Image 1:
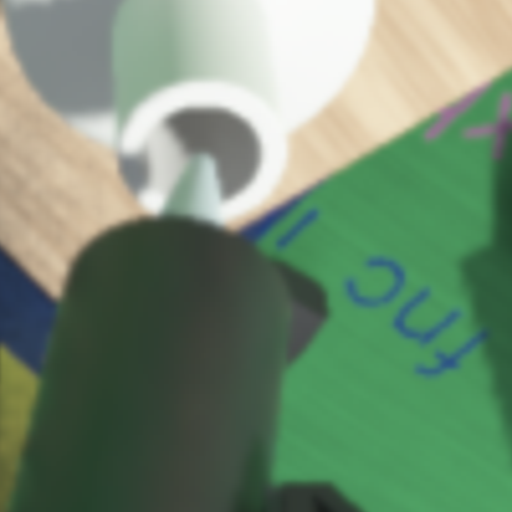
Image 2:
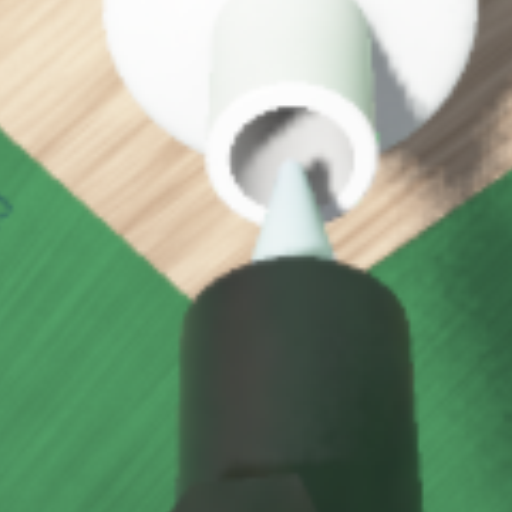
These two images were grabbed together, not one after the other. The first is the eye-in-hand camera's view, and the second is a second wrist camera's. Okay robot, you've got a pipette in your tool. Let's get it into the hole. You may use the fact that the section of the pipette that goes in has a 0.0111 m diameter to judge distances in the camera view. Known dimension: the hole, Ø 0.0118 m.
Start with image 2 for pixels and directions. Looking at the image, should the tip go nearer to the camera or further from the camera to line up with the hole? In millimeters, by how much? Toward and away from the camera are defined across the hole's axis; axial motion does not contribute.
0 mm

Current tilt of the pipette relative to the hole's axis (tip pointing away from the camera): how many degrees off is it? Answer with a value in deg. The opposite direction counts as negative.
-8.4

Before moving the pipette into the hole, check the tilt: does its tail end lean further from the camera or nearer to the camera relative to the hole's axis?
Further
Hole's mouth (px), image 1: [201, 156]
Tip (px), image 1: [201, 163]
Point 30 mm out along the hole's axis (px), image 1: [218, 361]
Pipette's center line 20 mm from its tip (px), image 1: [178, 294]
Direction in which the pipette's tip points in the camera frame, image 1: [0.12, -0.63, 0.76]
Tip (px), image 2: [291, 169]
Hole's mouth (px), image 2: [291, 160]
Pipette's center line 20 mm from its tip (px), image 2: [295, 324]
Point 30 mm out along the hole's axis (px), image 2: [293, 361]
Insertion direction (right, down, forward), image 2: [-0.01, -0.66, 0.75]
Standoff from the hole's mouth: 1 mm
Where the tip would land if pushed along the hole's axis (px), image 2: [291, 161]
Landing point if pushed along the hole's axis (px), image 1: [200, 156]

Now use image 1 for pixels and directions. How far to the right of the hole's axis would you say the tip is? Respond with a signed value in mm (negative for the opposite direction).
0

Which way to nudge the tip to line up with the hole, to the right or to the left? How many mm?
0 mm
